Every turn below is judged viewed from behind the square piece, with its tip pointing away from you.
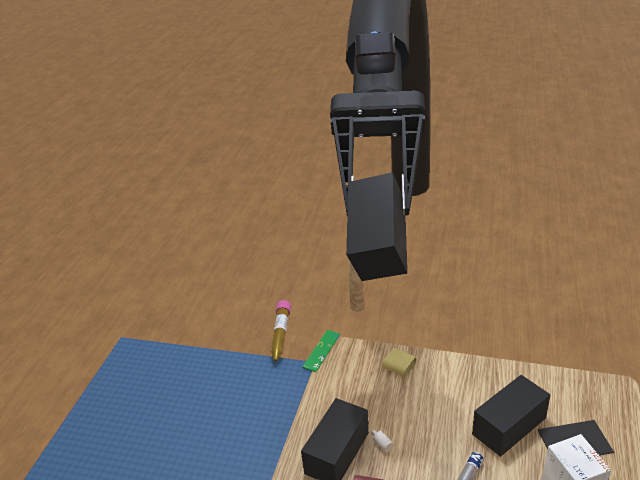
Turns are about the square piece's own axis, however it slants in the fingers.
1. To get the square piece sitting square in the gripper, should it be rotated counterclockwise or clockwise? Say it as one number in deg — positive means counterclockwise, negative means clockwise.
+16
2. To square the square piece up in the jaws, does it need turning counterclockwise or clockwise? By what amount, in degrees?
Counterclockwise, 16 deg
